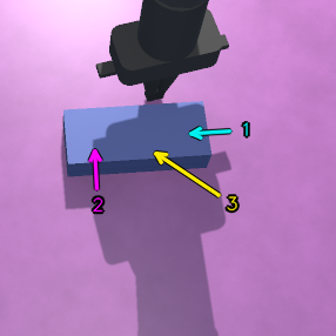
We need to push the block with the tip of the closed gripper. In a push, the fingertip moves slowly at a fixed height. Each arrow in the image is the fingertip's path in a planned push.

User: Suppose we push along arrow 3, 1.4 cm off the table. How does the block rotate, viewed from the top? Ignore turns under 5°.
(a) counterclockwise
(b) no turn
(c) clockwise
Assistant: a
